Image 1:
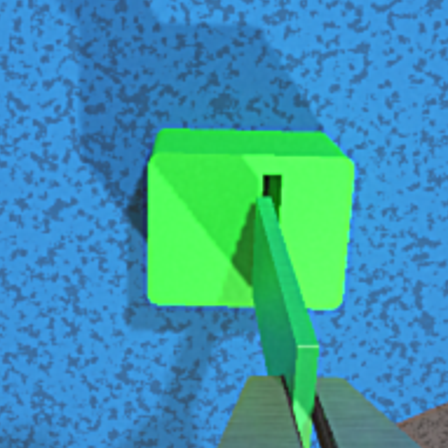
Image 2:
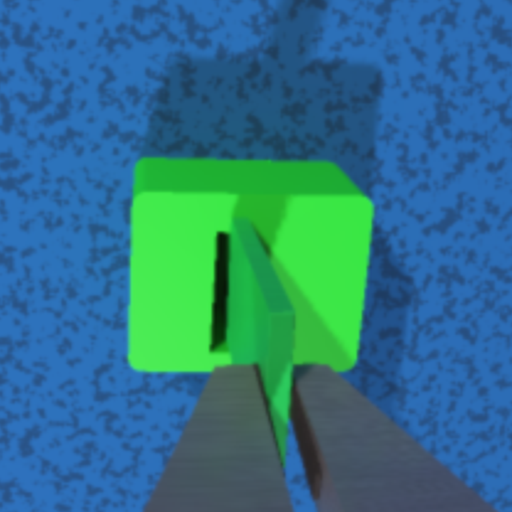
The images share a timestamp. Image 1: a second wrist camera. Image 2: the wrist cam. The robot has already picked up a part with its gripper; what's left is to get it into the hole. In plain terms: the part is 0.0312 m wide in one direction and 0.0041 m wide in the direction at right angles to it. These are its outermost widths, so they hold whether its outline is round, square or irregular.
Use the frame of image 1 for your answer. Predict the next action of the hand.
Swing the part's back end 5° toward the viewer, pivoting on its tip. Move the part 4.1 mm to the right and 3.8 mm toward the viewer. Then slide it straight in.
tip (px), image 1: [260, 245]
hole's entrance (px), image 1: [269, 227]
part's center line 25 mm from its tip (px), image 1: [271, 287]
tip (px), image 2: [237, 280]
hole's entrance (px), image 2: [224, 294]
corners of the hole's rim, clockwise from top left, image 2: [216, 231], [239, 232], [231, 353], [209, 353]
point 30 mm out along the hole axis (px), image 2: [236, 346]
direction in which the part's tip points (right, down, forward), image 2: [0.03, -0.09, 1.00]
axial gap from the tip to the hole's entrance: 2.5 mm
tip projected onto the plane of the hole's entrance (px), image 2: [236, 276]
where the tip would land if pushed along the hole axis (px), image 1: [259, 242]
